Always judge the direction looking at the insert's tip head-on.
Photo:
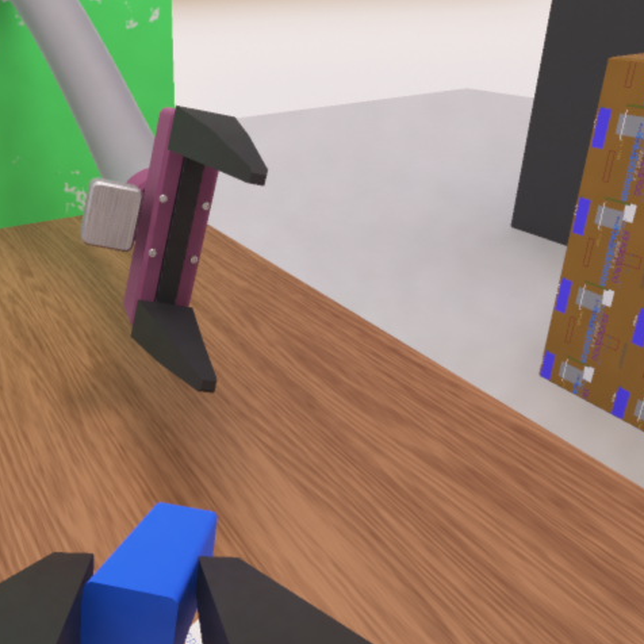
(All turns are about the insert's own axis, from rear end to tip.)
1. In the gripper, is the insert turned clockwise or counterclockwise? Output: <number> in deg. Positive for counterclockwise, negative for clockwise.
5.9

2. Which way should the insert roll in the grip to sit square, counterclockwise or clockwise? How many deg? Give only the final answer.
clockwise, 5.9°
